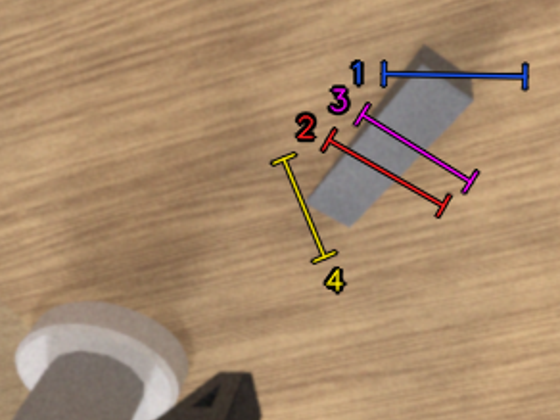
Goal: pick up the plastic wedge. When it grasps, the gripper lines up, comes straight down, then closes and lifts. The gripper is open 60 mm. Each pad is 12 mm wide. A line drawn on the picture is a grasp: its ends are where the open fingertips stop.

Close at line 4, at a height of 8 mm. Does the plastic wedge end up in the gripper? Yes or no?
No
